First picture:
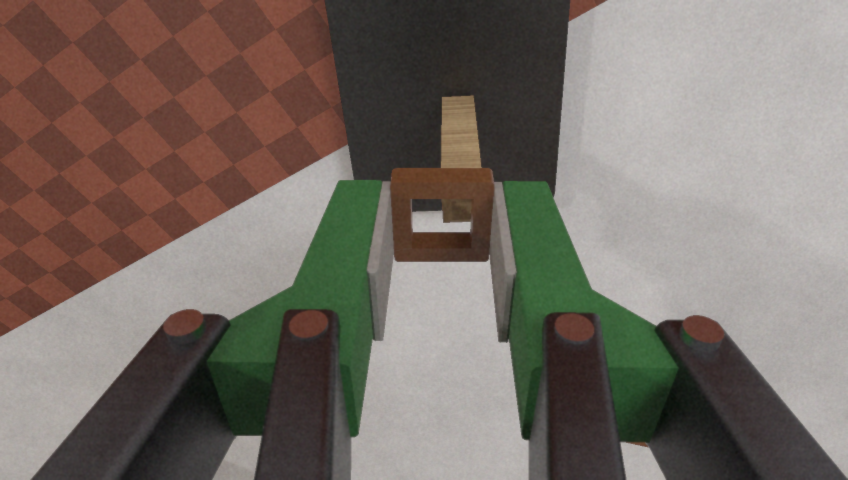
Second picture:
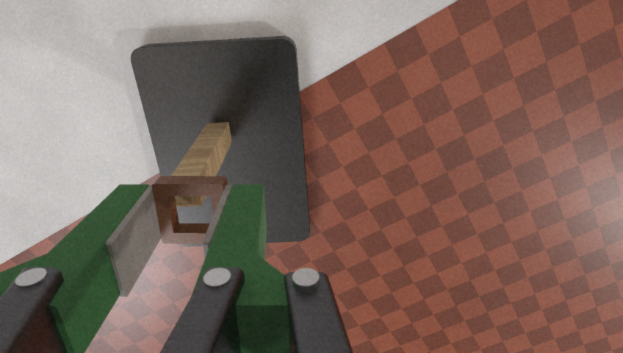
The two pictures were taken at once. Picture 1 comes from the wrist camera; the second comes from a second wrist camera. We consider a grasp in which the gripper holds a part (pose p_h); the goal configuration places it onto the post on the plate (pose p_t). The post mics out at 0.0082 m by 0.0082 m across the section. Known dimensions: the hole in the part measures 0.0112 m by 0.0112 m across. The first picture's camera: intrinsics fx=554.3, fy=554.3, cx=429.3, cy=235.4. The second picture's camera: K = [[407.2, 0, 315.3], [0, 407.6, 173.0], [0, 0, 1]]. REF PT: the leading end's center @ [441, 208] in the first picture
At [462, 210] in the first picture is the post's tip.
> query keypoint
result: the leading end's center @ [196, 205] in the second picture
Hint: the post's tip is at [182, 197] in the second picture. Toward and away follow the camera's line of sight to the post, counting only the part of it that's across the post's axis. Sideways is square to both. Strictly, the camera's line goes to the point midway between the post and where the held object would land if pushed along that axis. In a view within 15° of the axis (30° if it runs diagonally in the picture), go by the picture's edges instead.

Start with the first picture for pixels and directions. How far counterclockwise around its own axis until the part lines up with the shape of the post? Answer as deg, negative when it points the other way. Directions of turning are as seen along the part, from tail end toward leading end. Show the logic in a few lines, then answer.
Across its leading end, its midline runs from [393, 208] to [489, 208]
Matched to the post, that would run from [394, 210] to [489, 206]
So it's rolled about 3° clockwise
Final answer: 3
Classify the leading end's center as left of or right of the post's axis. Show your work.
Leading end at [441, 208], post at [462, 210]
Gap along the axis ≈ 1.8 mm
Pushed straight on, it lands at [441, 203]
Its miss has a component of 21.1 px left
Scale that way ≈ 5.18 px/mm
Offset = 21.1 / 5.18 = 4.1 mm
Final answer: Left
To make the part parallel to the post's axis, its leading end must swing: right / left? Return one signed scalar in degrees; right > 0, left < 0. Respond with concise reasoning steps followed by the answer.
Leading end at [441, 208]
10 mm back along its center line: [442, 241]
If it were straight, that would be at [441, 239]
The difference has a component of 0.8 px right
At about 5.7 px/mm, that's 0.8 / 5.7 = 0.1 mm
Its tail end leans asin(0.1 / 10) = 1° that way, so its leading end points left
Final answer: 1
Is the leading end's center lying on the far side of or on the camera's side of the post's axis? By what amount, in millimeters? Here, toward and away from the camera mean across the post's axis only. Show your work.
The first picture: leading end at [441, 208], post at [462, 210]
The second picture: leading end at [196, 205], post at [182, 197]
Let g be the gap along the axis, d the offset away from the first picture's camera, and s the offset to the right in the first picture
s ≈ -4.1 mm
In the first picture it looks -0.5 mm out along the axis: 0.54 g + 0.84 d + 0.03 s = -0.5
In the second picture it looks 0.2 mm out along the axis: 0.57 g - 0.67 d + 0.47 s = 0.2
Solving: g = 1.8 mm, d = -1.6 mm
Final answer: Camera's side, 1.6 mm
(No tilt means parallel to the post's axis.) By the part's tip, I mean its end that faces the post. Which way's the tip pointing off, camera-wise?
Toward the camera.
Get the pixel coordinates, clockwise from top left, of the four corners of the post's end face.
[451, 201], [473, 200], [474, 219], [452, 220]
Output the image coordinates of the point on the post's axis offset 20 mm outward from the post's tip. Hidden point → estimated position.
[466, 276]
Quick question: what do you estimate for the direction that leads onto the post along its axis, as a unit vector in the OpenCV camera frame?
[0.02, -0.58, 0.81]
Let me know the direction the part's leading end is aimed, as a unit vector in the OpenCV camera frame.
[0.01, -0.61, 0.79]
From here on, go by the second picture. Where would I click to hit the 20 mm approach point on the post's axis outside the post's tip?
[157, 241]
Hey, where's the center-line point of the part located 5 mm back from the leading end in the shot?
[191, 215]
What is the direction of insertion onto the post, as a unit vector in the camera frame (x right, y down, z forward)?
[0.00, -0.46, 0.89]
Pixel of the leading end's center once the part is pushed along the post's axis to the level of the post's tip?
[198, 202]
